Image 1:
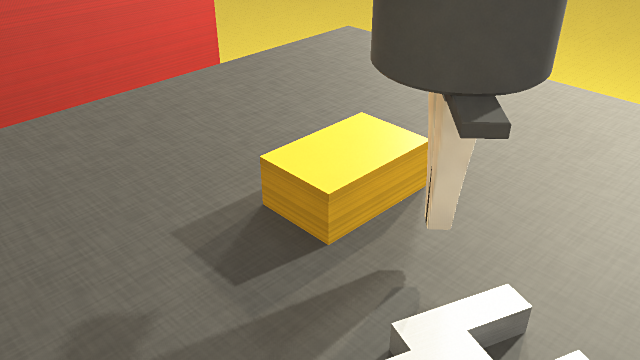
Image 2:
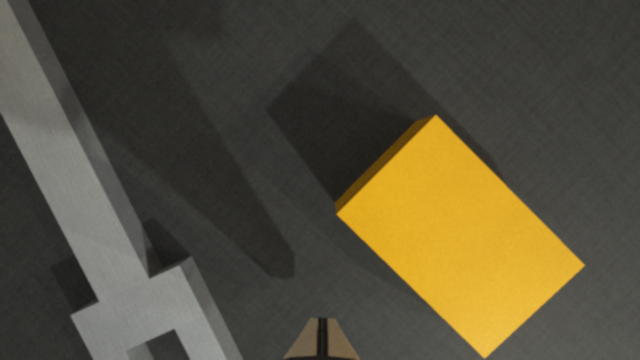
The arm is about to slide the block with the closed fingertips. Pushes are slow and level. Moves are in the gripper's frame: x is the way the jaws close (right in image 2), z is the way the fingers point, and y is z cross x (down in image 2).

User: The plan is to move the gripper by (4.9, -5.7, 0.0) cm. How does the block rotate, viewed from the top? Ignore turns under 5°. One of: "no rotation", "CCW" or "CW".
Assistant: CW

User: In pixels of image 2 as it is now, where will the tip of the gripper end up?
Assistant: (444, 199)

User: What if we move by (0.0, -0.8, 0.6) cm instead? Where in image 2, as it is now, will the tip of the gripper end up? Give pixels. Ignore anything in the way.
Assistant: (322, 306)

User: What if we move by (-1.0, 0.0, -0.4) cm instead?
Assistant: (299, 333)
